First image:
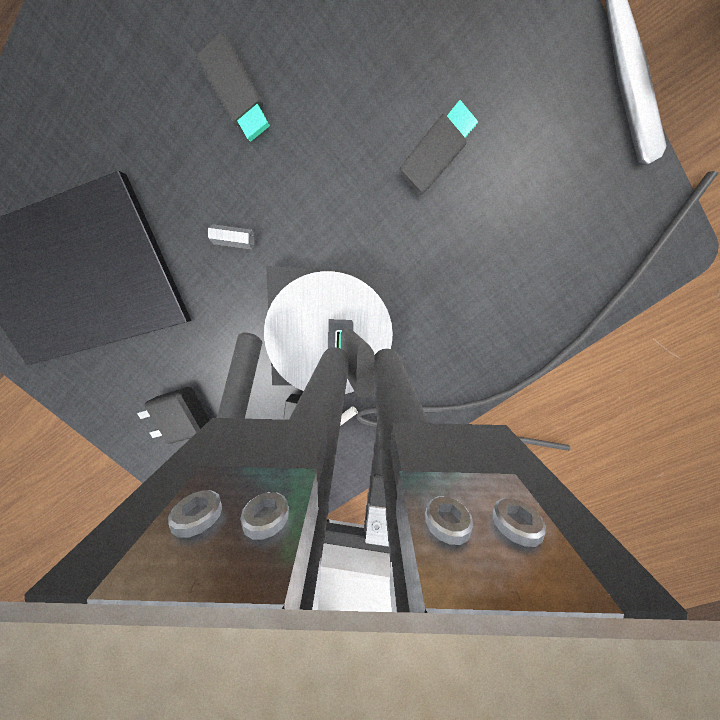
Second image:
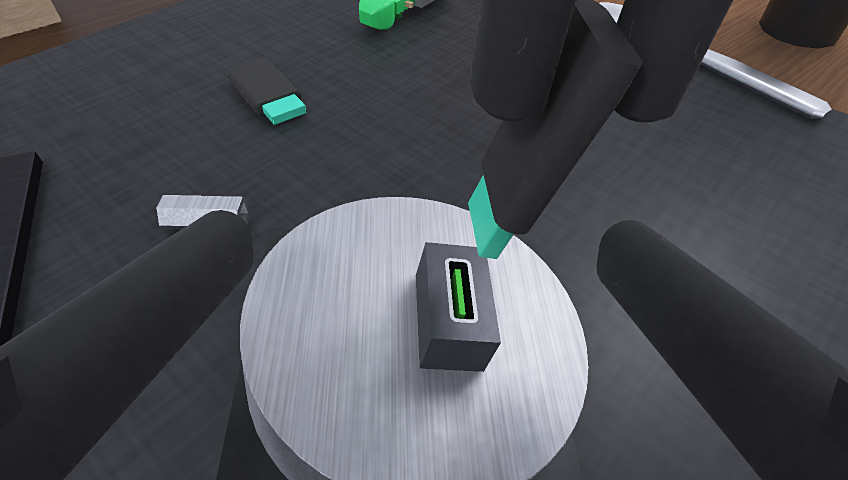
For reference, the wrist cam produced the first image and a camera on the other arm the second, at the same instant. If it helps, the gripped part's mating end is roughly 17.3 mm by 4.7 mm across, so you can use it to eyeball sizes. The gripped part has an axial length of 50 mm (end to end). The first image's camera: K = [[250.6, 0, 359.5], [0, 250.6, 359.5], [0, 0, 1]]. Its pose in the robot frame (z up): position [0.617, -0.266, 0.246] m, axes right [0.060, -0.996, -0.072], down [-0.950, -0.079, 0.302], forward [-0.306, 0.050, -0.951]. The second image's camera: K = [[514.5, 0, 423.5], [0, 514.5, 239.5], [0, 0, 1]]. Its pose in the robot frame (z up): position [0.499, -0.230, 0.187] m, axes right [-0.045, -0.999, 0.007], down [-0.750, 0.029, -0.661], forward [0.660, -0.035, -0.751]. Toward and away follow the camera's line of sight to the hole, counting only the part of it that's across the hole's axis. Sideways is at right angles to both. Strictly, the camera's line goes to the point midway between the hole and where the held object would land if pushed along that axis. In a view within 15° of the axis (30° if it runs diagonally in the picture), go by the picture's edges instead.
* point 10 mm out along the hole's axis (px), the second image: [471, 264]

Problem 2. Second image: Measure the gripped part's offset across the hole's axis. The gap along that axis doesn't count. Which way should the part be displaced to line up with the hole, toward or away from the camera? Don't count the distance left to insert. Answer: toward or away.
toward

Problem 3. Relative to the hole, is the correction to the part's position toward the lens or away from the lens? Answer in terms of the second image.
Toward the lens

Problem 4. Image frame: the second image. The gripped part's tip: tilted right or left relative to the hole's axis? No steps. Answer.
left

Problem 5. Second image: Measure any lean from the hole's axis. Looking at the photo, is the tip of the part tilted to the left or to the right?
To the left.
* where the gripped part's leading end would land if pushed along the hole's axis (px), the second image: [463, 274]
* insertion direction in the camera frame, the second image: [-0.19, 0.65, 0.73]

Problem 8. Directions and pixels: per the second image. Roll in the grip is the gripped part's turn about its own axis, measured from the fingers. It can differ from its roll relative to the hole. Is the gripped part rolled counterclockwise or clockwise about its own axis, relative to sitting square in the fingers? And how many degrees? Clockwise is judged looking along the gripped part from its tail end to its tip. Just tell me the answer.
counterclockwise, 0.1 degrees
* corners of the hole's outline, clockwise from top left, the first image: [337, 331], [344, 331], [343, 356], [336, 356]
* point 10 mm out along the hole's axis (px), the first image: [340, 348]
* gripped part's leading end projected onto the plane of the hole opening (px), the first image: [342, 337]
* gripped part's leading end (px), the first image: [343, 344]
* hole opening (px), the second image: [460, 289]
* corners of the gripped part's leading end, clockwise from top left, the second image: [467, 202], [485, 205], [497, 260], [478, 257]
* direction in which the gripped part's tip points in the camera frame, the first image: [-0.24, -0.30, 0.92]

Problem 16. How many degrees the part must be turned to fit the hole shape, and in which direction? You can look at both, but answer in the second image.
2.2° clockwise

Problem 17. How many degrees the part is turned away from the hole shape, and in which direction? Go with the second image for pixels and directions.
2.2° counterclockwise
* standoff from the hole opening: 17.2 mm
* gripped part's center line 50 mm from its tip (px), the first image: [365, 373]
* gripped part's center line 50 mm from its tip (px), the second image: [602, 29]
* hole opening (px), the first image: [340, 344]

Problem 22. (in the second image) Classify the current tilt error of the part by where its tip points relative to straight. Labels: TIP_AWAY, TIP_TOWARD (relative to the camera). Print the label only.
TIP_TOWARD

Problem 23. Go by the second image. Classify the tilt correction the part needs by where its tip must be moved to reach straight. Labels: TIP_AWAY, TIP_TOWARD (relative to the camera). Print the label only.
TIP_AWAY
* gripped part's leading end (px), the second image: [481, 229]
